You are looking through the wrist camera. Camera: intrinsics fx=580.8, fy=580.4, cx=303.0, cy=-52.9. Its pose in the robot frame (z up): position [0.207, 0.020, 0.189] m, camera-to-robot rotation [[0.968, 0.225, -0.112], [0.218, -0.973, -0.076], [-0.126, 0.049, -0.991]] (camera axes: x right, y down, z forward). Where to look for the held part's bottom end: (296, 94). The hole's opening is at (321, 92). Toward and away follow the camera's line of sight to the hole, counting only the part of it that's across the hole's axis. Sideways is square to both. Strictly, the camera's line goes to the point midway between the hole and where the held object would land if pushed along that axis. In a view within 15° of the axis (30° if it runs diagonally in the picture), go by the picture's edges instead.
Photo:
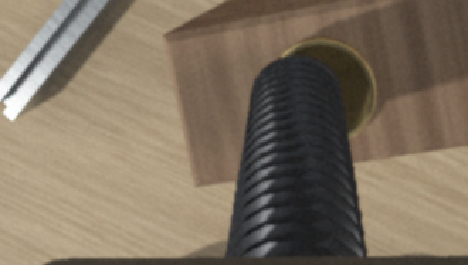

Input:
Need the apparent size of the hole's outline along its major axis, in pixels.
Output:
98 px
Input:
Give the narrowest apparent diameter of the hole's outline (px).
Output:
94 px
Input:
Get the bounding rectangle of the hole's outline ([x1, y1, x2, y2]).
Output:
[273, 44, 370, 140]
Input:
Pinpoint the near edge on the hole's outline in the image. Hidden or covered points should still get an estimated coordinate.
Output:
(339, 48)
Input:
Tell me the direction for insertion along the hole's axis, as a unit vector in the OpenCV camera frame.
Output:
[0.13, -0.05, 0.99]
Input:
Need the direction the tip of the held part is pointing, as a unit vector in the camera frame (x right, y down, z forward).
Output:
[-0.01, -0.25, 0.97]
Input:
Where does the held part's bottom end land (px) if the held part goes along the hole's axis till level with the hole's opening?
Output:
(298, 90)
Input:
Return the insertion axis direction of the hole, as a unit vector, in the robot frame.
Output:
[0.00, 0.00, -1.00]
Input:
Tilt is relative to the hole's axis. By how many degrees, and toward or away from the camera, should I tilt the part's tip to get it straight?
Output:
8 degrees, away from the camera.
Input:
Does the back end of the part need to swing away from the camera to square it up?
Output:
No
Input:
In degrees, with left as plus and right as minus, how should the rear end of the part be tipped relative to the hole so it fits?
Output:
+11°
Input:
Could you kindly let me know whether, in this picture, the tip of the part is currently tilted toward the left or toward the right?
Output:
The tip is tilted toward the left.
